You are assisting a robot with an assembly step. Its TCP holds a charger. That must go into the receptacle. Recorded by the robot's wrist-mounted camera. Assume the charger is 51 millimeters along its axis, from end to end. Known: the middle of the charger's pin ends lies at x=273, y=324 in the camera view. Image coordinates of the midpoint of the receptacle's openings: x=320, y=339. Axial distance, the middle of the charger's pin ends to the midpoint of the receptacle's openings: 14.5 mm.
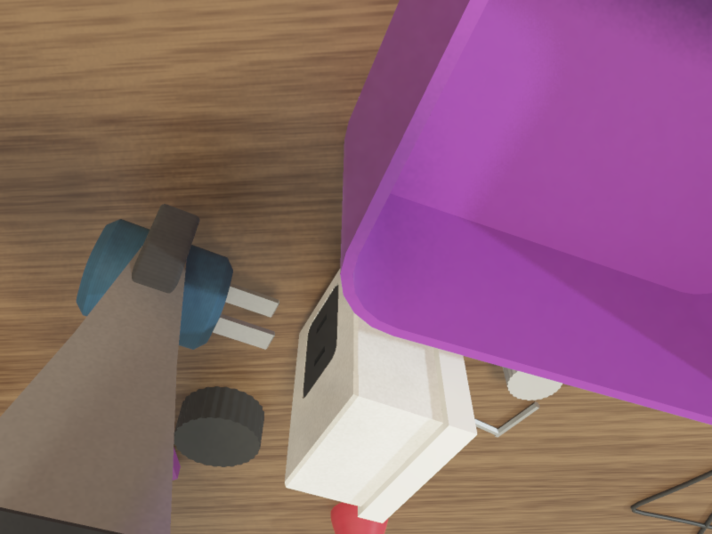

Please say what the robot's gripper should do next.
It's lined up and straight, so guide it straight in.
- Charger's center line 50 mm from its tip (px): x=95, y=264
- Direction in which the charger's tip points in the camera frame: [0.90, 0.34, 0.28]
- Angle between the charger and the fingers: 90 degrees
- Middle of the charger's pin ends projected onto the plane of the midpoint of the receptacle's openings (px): x=320, y=340
